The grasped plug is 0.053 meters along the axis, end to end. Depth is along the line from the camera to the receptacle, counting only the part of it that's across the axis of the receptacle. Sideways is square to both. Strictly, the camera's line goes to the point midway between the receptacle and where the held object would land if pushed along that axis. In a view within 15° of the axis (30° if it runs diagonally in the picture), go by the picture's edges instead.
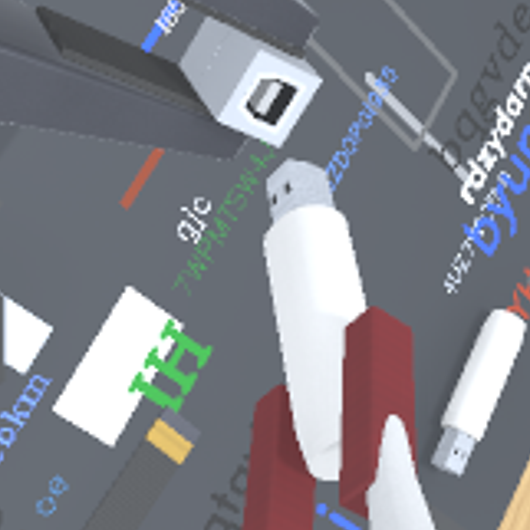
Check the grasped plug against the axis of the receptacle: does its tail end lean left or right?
left
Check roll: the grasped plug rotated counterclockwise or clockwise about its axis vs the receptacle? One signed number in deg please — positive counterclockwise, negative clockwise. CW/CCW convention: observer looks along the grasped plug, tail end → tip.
-0.7
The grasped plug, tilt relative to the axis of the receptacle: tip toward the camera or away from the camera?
toward
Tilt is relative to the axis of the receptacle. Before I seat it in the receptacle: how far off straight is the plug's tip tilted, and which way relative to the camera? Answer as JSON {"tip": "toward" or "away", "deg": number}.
{"tip": "toward", "deg": 5.7}
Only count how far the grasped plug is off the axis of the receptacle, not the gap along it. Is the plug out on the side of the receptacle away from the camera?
No
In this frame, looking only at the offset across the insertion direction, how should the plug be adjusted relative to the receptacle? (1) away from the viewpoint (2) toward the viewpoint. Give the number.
1
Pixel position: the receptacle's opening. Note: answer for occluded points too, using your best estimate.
[270, 100]
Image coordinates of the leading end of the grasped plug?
[293, 177]
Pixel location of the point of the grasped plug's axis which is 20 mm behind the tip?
[312, 271]
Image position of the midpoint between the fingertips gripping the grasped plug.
[331, 367]
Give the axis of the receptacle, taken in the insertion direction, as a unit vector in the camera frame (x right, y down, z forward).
[-0.41, -0.56, 0.72]
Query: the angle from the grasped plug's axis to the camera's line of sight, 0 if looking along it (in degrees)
46.8
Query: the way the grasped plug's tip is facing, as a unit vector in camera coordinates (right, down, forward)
[-0.19, -0.77, 0.61]
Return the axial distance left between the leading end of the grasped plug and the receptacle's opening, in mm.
29.4
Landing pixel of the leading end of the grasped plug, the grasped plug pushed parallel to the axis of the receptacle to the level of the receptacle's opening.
[234, 95]
